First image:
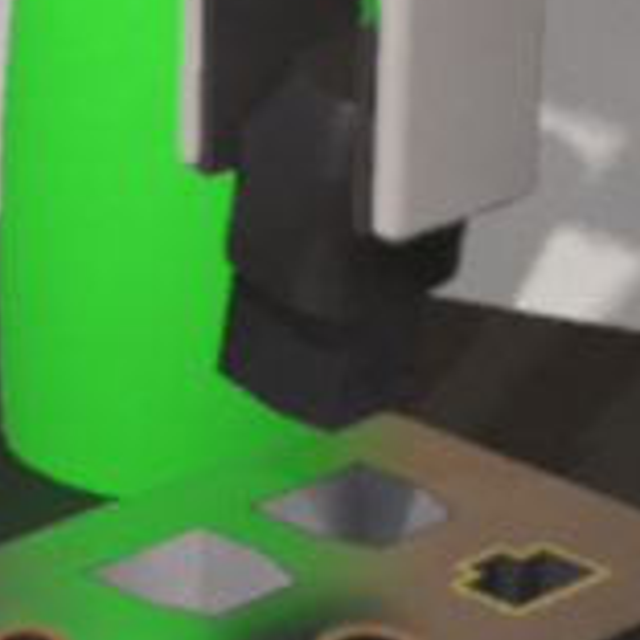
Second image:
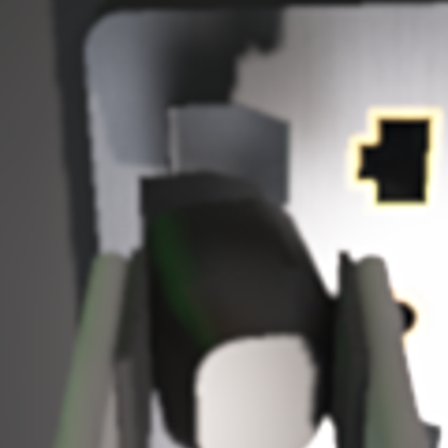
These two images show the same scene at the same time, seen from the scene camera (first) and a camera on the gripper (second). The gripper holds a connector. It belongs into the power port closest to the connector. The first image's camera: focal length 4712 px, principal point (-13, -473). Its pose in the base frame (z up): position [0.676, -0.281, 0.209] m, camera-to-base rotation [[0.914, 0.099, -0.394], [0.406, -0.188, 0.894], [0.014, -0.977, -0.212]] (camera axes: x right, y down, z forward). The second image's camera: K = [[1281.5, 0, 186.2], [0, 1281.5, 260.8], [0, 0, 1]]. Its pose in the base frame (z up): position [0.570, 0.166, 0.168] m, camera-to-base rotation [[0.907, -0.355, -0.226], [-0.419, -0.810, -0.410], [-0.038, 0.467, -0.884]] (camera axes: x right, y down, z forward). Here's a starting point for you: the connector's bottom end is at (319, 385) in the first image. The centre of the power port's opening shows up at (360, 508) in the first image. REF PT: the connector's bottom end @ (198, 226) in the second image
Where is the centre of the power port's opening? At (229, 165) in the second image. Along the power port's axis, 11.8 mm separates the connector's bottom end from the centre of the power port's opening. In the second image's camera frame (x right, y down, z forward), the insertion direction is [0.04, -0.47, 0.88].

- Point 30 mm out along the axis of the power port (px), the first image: (370, 206)
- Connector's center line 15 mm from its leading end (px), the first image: (342, 248)
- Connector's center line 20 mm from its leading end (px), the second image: (231, 320)
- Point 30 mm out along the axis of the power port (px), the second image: (227, 285)
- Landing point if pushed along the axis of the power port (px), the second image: (200, 183)
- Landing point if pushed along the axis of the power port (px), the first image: (315, 503)
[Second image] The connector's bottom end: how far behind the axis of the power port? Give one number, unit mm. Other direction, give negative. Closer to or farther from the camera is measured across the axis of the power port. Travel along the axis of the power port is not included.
2.6
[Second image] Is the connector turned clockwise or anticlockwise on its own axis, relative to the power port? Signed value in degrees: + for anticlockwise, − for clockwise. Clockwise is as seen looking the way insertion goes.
-1.0
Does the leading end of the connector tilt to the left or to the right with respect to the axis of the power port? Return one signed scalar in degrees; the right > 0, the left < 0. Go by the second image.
-11.5
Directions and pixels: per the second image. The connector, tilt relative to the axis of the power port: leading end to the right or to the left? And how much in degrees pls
Left, 11.5°
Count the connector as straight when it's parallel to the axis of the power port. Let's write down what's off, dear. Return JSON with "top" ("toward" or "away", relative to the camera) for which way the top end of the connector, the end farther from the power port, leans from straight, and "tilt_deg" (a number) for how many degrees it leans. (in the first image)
{"top": "toward", "tilt_deg": 9.5}
